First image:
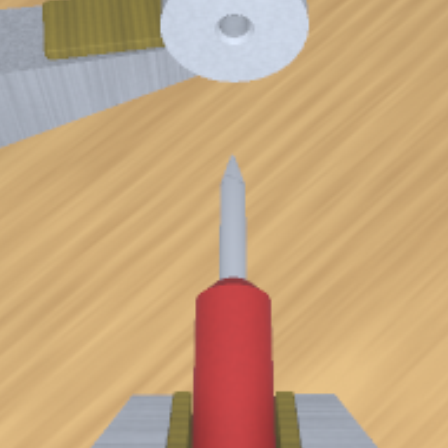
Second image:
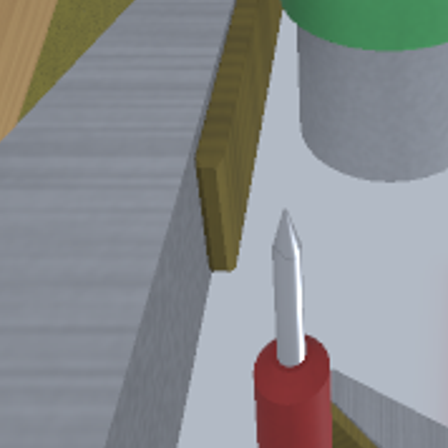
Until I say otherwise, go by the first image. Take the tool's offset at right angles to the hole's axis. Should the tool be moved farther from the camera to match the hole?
No
